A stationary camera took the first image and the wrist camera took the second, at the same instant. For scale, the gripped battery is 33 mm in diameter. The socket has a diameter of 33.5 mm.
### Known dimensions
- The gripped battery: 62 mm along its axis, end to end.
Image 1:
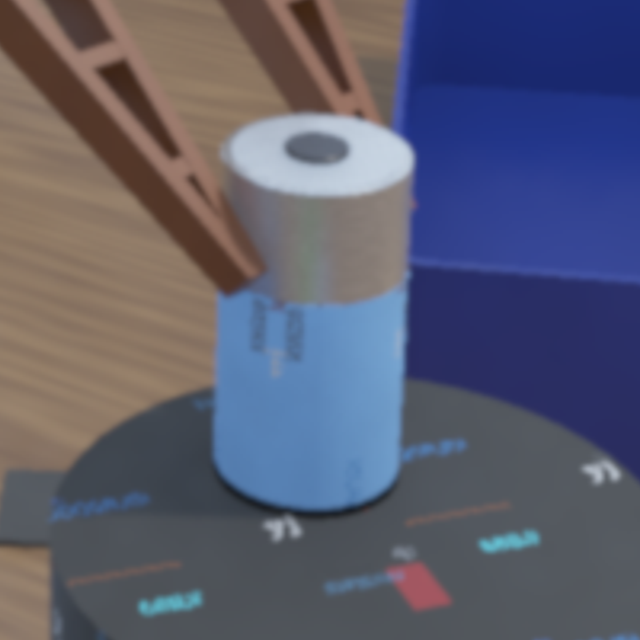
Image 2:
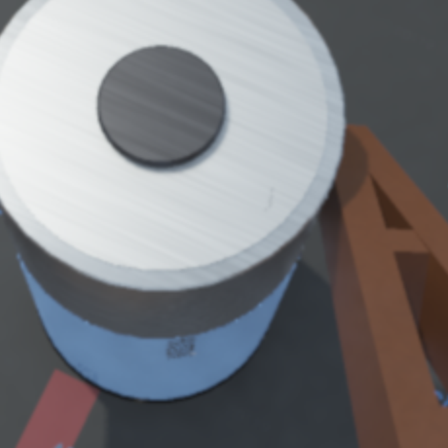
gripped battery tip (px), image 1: (305, 459)
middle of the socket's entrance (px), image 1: (305, 467)
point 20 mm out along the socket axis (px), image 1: (308, 369)
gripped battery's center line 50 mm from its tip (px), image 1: (314, 208)
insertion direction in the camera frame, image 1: [0.01, 0.95, 0.30]
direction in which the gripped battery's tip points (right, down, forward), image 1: [0.01, 0.95, 0.31]
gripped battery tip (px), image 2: (156, 277)
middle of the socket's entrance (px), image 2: (155, 281)
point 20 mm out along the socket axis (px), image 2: (156, 242)
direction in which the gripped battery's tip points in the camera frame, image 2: [0.00, 0.36, 0.93]
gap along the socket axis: 1.8 mm
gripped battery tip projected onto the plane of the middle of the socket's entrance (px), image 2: (156, 280)
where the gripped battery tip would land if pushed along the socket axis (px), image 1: (305, 467)

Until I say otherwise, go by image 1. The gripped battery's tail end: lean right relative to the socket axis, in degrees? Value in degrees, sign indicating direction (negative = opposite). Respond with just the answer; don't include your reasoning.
0

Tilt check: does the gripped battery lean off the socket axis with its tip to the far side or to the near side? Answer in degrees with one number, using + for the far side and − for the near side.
0
